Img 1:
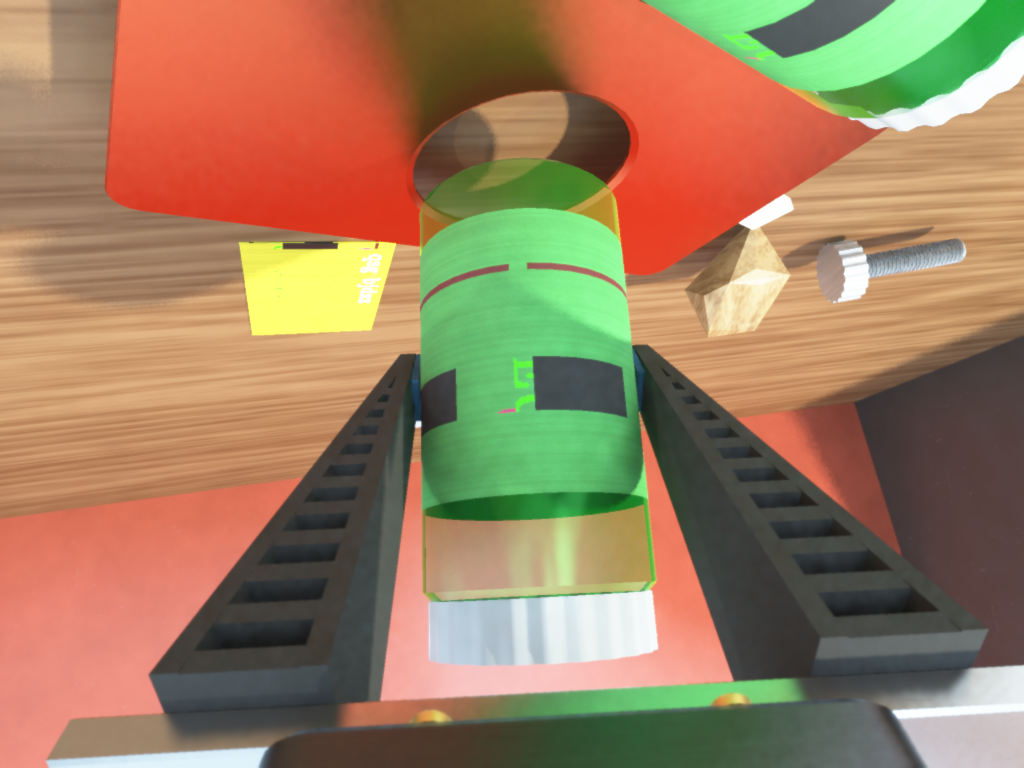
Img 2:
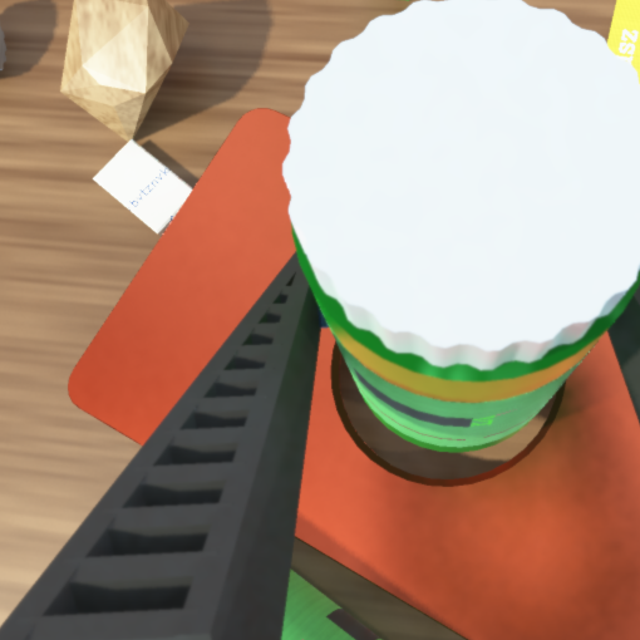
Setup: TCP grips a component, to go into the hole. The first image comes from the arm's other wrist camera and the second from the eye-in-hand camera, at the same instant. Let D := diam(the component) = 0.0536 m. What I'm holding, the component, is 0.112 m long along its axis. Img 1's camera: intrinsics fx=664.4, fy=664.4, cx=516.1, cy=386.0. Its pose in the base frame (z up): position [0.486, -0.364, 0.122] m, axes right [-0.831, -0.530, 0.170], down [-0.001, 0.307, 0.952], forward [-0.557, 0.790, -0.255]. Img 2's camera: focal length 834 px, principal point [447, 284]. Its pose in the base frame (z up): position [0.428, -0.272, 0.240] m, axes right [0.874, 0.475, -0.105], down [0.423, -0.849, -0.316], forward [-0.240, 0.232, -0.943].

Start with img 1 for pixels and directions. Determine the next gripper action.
Tilt the component's back end 7° right and 3° to the far side, pivoting on its leading end. Move the component 3.6 mm right. Then guide it straight in.
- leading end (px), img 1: [518, 213]
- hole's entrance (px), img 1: [523, 172]
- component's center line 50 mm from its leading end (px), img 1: [527, 388]
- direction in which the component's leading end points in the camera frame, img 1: [-0.05, -0.96, 0.29]
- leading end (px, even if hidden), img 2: [455, 348]
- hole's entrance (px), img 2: [447, 365]
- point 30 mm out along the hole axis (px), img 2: [433, 336]
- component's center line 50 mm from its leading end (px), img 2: [461, 294]
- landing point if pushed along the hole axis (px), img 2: [459, 358]
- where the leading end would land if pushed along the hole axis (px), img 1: [511, 177]
